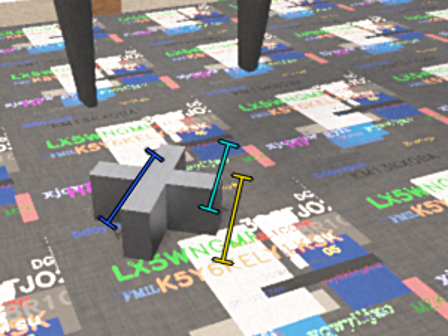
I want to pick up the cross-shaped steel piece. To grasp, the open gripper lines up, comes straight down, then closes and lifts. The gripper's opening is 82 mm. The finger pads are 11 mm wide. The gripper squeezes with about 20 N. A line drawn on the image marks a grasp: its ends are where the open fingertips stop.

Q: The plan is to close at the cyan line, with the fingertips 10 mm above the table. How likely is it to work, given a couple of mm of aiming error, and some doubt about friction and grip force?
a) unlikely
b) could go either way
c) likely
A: a
